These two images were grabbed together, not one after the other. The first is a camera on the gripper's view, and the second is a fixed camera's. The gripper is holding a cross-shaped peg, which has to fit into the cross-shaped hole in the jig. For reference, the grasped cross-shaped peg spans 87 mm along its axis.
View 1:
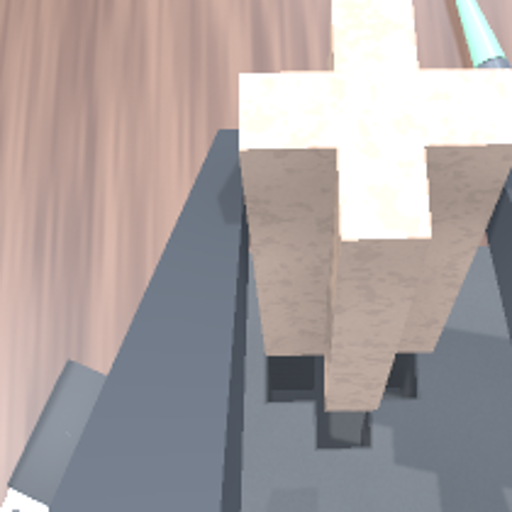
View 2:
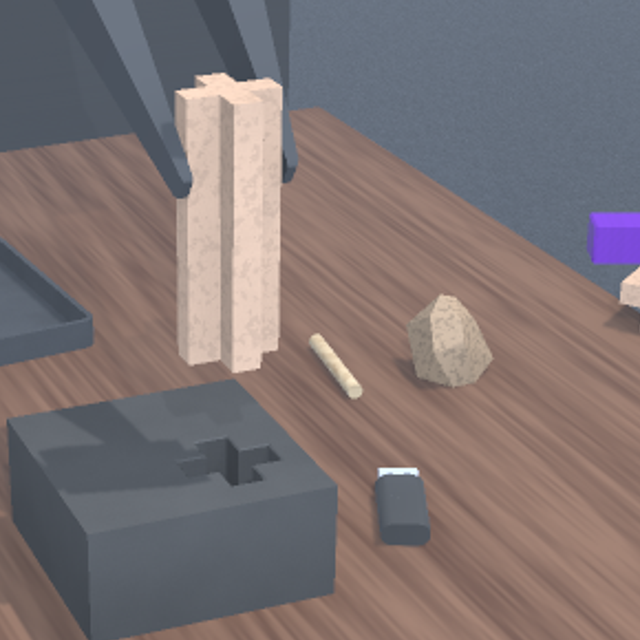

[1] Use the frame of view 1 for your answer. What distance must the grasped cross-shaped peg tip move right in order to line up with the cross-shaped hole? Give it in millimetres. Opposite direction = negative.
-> 0

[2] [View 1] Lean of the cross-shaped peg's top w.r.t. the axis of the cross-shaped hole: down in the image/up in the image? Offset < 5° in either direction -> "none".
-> none
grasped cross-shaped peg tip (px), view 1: (348, 329)
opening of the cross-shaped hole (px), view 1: (341, 374)
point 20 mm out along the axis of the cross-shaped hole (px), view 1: (344, 351)
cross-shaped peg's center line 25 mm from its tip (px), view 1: (354, 287)
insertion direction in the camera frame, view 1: [0.03, 0.44, 0.90]
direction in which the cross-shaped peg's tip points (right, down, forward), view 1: [0.02, 0.44, 0.90]
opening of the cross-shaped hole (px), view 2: (229, 460)
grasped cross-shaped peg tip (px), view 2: (228, 351)
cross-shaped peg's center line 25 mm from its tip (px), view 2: (228, 280)
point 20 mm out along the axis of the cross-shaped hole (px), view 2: (229, 406)
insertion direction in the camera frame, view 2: [0.02, 0.87, 0.49]
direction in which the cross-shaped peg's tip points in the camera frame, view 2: [0.02, 0.87, 0.49]
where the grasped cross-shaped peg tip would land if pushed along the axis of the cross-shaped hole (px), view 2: (227, 459)
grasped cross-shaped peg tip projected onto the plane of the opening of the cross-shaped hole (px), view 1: (342, 378)

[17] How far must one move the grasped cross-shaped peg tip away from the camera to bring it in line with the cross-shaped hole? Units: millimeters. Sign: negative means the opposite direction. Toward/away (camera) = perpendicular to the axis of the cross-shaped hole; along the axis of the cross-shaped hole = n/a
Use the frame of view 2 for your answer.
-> -1
